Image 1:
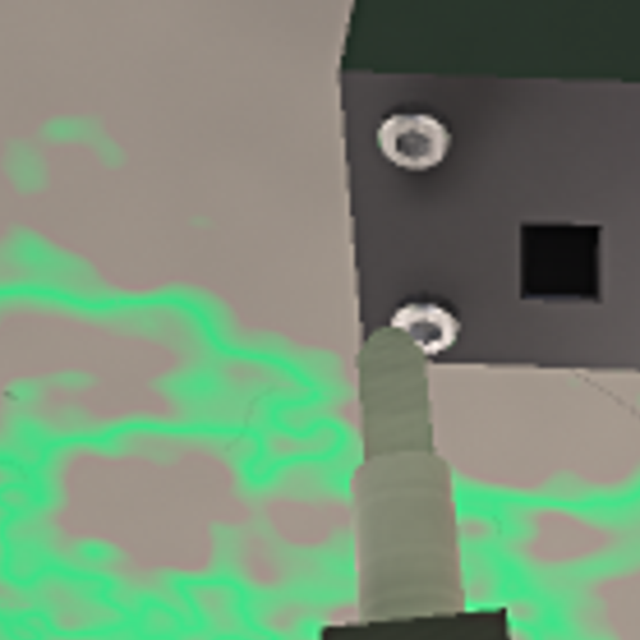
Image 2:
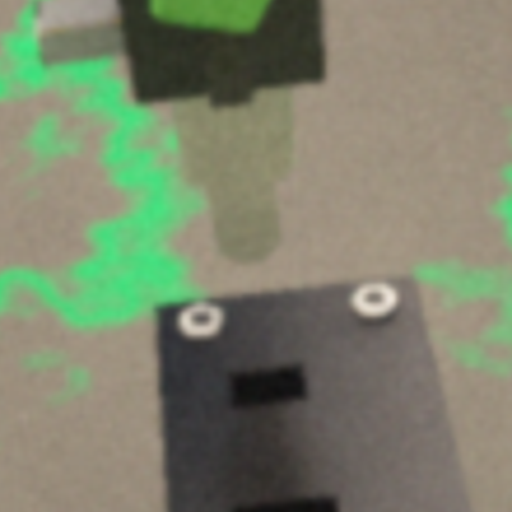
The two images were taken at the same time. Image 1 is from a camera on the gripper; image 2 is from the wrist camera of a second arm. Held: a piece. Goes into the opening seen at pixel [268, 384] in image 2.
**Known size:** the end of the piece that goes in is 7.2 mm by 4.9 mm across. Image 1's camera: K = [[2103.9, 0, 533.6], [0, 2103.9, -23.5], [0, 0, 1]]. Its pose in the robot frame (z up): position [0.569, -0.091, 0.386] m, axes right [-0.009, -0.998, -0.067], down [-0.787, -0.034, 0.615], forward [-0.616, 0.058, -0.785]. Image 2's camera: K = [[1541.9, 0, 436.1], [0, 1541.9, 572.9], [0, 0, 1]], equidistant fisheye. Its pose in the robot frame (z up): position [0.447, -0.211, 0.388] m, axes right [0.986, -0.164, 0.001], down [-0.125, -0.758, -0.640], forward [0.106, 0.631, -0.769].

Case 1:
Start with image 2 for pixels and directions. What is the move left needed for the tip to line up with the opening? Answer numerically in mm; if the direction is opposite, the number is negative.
-0.5
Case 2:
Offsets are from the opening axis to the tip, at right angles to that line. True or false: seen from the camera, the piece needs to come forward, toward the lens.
True
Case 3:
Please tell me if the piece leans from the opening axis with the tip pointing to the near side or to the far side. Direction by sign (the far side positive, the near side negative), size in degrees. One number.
10
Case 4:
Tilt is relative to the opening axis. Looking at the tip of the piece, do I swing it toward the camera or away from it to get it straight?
Toward
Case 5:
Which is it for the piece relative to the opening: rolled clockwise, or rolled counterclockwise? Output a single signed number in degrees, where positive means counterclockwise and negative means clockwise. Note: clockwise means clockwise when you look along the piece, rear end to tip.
0
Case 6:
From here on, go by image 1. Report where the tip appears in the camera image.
[389, 340]
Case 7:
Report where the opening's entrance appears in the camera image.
[560, 263]
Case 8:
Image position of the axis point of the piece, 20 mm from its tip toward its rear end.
[407, 561]
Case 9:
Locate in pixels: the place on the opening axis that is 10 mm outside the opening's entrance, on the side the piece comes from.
[553, 359]
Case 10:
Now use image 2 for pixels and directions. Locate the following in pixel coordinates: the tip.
[250, 257]
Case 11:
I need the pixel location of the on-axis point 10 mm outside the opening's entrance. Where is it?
[261, 317]
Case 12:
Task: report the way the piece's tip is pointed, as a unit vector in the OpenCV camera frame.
[-0.02, 0.49, 0.87]
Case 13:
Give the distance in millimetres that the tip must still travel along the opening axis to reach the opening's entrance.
8.5 mm
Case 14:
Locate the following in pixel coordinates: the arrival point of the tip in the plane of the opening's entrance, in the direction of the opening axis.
[256, 313]
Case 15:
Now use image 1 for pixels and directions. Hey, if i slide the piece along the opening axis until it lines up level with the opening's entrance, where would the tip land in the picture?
[402, 259]
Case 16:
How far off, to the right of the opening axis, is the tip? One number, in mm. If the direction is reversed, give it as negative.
-12.4
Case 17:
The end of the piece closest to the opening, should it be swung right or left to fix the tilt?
It should be swung right.
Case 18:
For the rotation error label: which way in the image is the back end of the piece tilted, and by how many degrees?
Right, 10°
